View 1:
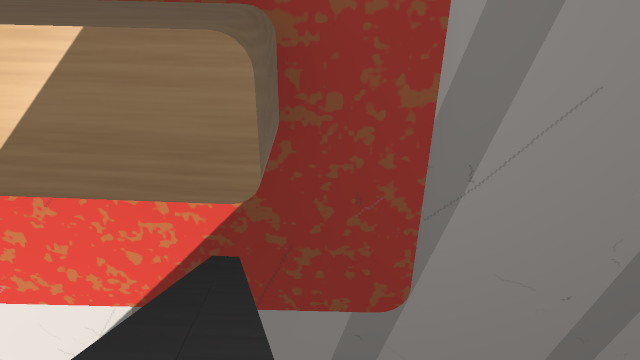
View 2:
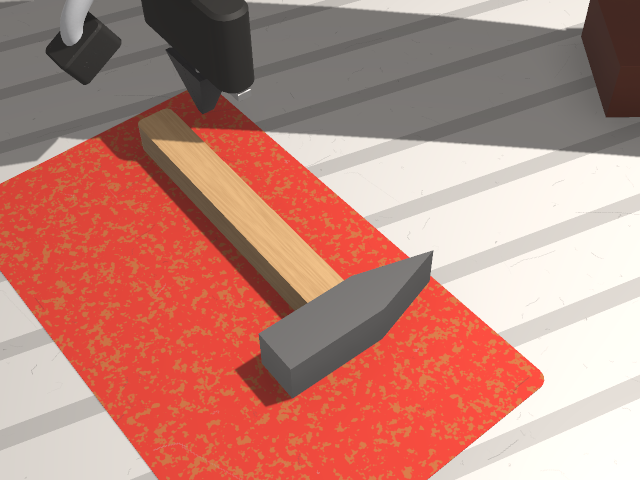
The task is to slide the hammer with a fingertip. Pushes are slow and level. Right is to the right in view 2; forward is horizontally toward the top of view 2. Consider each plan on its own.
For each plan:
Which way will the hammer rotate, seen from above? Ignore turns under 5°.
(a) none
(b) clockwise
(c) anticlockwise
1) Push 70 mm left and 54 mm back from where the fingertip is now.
c
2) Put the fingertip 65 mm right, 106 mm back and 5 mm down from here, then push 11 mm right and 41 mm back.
c
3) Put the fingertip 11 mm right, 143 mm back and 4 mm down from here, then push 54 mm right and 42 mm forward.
b
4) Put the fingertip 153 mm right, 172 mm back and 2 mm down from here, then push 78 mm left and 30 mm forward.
c
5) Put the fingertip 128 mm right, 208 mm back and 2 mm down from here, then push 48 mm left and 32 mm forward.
a
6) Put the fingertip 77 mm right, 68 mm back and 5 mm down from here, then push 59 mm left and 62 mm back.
c
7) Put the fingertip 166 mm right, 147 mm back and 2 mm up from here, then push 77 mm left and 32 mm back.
c
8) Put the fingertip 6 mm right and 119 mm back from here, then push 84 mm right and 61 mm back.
b
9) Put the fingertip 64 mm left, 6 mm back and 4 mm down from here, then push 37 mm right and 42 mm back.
a
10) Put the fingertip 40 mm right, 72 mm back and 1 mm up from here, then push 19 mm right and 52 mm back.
c
